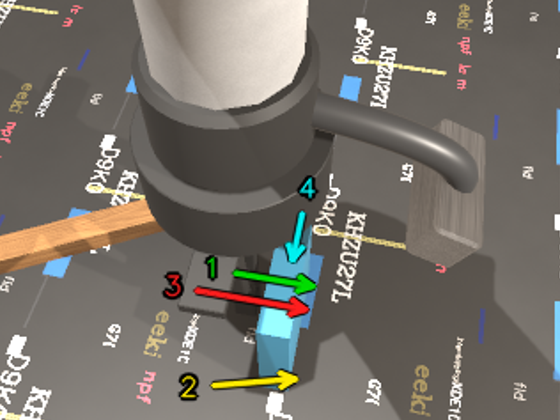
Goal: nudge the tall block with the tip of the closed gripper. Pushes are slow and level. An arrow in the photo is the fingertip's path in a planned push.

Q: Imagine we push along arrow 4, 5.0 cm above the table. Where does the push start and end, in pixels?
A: From (302, 213) to (292, 259)

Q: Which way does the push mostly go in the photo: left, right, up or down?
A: down

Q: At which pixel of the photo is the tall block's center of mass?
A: (285, 306)

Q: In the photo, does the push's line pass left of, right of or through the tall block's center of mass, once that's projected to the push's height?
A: Through it

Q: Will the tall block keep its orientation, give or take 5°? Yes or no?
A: Yes
